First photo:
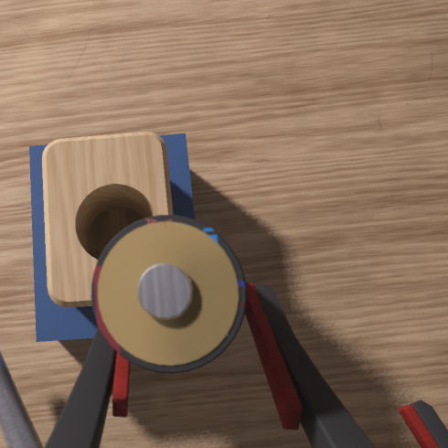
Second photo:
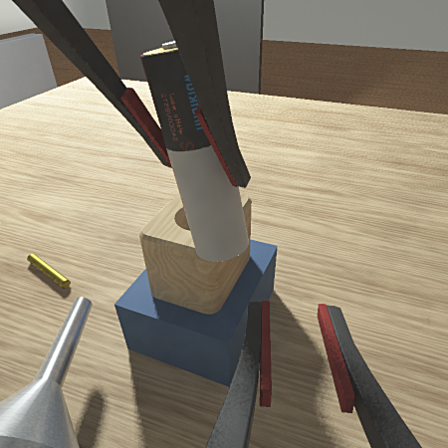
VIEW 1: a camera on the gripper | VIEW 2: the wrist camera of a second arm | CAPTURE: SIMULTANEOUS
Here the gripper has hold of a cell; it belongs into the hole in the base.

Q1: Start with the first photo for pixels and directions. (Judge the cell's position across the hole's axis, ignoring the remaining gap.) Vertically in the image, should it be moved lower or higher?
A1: Higher

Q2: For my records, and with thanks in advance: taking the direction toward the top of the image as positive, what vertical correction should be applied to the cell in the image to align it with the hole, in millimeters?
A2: +21.6 mm

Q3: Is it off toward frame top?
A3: No

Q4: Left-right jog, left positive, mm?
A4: 23.2 mm

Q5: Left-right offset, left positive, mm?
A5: -23.2 mm

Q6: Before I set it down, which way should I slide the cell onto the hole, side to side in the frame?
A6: Left

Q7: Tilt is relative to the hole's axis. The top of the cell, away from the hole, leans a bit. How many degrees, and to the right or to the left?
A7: 11° to the left

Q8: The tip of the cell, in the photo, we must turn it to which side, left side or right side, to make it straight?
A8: left

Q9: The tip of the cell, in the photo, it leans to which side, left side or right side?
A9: right
